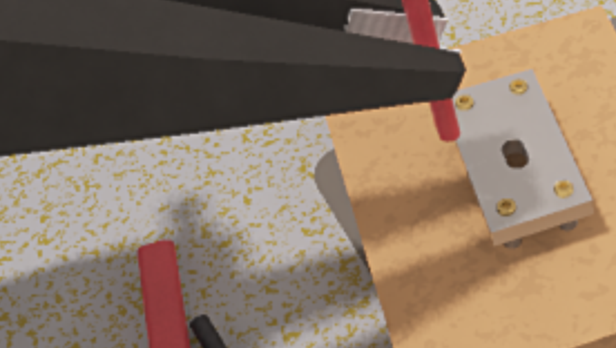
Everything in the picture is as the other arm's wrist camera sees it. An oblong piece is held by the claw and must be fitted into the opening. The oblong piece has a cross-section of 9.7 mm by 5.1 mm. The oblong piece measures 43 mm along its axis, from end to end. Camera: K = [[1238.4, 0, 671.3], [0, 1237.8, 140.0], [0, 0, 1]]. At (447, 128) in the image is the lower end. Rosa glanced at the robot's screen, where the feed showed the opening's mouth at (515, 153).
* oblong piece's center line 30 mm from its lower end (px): (422, 29)
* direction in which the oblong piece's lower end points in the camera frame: [0.06, 0.71, 0.70]
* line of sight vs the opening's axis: 41 degrees
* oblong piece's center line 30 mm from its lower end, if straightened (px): (426, 37)
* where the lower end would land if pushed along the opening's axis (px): (459, 181)
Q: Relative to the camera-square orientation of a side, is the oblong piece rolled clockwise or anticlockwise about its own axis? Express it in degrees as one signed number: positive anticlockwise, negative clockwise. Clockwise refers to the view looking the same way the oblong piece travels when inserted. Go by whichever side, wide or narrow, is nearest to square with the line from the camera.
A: 5
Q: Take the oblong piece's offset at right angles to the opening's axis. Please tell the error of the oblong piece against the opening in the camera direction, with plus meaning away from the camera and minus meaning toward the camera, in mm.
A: -5.5 mm
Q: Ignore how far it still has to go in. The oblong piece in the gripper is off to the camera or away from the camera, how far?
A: To the camera, 5.5 mm.
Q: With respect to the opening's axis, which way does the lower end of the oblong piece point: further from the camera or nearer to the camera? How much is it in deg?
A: nearer, 5 degrees
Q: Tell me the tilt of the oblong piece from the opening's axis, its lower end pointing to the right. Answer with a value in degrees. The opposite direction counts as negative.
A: 1
